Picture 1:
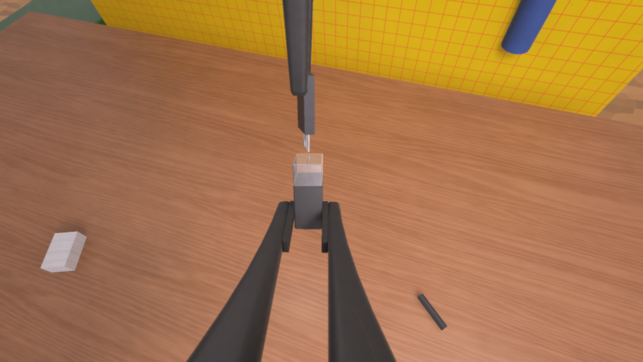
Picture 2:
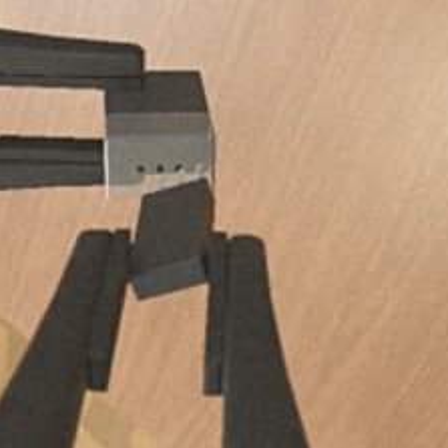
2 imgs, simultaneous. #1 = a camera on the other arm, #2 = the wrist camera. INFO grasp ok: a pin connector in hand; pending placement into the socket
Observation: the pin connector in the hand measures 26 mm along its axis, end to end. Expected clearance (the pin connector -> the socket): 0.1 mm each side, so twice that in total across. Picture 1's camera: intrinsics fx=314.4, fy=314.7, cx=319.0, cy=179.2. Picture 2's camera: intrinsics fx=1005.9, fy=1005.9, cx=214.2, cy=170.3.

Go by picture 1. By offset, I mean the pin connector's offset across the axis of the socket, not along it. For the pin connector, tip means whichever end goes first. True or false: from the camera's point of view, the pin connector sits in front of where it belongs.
False

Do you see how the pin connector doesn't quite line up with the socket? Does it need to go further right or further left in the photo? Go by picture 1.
It needs to go further right.

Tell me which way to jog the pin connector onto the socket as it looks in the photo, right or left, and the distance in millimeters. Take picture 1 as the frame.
Right, 1 millimeter

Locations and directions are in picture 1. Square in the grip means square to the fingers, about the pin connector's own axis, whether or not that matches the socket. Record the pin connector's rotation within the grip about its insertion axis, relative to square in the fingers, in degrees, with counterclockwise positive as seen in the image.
+20°

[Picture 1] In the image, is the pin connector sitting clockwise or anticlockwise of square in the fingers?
anticlockwise

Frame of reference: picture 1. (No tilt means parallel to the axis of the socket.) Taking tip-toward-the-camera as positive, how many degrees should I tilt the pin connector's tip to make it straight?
7 degrees

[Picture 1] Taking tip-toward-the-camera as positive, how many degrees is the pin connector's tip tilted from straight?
-7 degrees

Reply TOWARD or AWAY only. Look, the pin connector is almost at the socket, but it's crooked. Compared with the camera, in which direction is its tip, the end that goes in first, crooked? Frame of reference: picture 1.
AWAY

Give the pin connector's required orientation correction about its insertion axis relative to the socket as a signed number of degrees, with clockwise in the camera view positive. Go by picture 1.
20°

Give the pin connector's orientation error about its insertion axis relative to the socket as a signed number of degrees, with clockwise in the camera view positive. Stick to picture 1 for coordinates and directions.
-20°

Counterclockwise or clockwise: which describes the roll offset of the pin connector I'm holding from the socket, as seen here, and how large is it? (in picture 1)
Counterclockwise, 20°.
